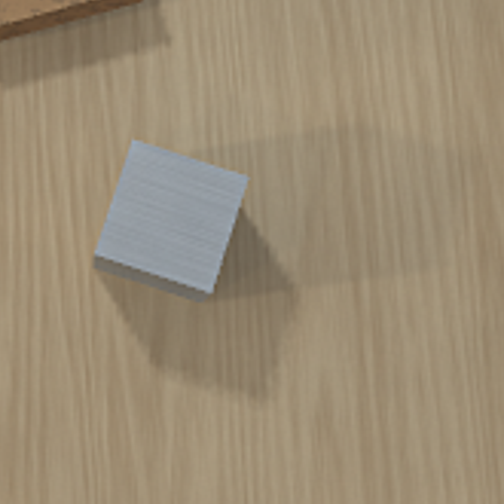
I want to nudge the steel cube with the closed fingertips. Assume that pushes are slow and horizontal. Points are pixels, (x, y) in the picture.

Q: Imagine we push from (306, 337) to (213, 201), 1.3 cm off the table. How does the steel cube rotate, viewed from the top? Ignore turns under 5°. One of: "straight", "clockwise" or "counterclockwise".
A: counterclockwise
